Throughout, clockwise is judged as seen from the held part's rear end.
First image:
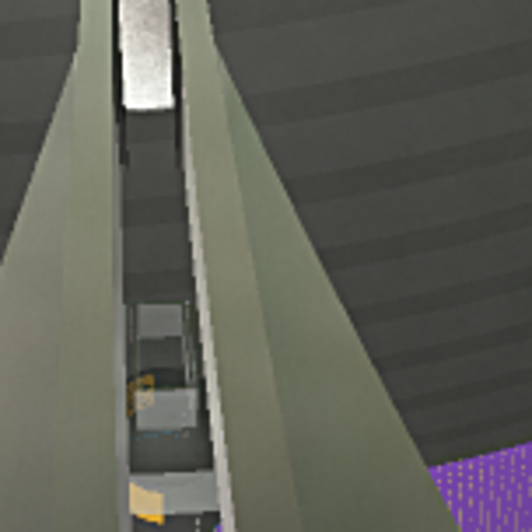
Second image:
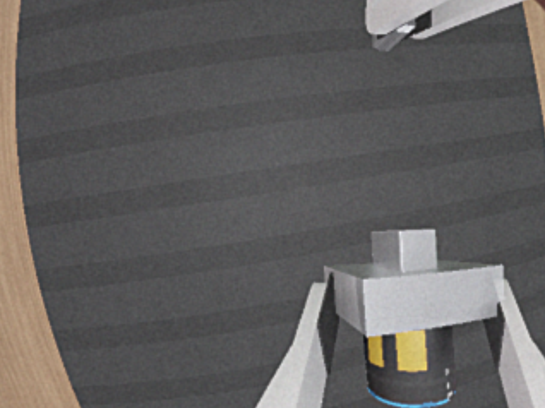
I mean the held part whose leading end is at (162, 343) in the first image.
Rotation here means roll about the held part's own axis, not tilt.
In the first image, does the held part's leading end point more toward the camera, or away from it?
toward
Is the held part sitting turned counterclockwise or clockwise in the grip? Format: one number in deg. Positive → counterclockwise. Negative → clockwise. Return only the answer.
-22
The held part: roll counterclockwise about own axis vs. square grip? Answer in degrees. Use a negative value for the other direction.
-22
